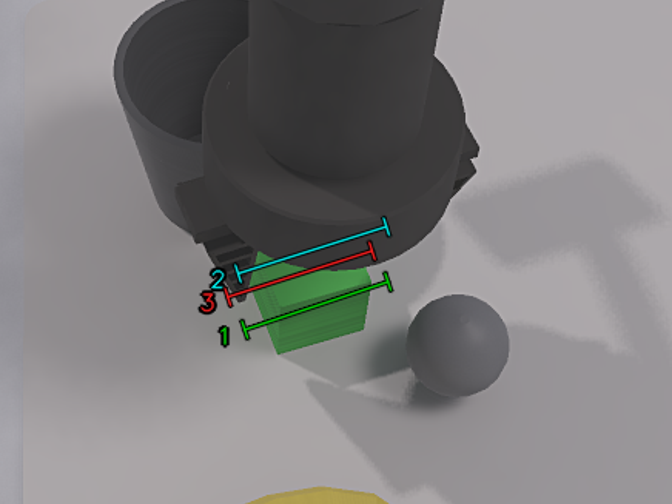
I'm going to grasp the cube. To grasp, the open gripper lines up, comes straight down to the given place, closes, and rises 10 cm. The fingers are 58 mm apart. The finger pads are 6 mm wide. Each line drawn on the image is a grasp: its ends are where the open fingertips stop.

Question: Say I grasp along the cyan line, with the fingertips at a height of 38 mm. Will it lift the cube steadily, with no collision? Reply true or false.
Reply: false
